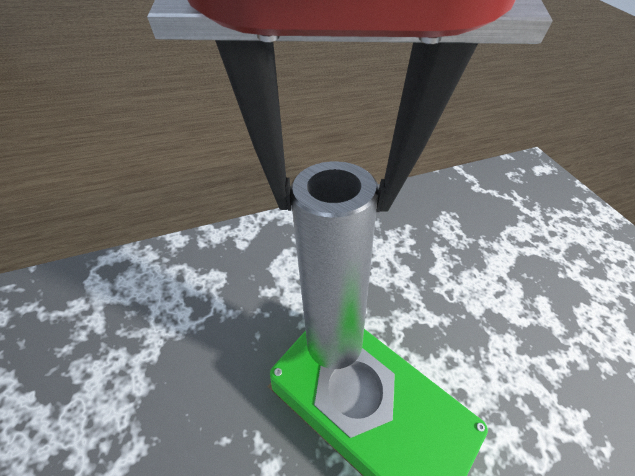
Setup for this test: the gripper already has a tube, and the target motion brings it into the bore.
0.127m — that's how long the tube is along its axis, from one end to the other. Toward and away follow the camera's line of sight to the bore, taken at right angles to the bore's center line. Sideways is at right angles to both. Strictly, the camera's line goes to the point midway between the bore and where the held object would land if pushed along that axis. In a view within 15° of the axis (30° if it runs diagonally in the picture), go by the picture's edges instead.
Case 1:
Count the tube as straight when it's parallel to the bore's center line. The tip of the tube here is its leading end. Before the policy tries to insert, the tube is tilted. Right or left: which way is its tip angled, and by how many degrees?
Right, 9 degrees
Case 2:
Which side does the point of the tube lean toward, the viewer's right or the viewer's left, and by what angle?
The viewer's right, 9°
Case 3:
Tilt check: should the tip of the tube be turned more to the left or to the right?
left
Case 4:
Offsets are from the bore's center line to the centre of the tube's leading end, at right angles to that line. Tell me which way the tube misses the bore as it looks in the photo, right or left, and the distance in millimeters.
Left, 23.4 millimeters
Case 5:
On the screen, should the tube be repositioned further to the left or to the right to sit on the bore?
It should be repositioned further to the right.
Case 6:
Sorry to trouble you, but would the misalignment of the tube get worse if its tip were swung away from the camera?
No
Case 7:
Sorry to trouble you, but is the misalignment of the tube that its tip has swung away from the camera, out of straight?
No
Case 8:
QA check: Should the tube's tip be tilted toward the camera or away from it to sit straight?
The tip should be tilted 6° away from the camera.
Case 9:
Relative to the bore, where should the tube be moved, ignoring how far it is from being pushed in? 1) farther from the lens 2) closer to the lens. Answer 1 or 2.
2
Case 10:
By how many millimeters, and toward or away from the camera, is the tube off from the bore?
14.9 mm away from the camera.
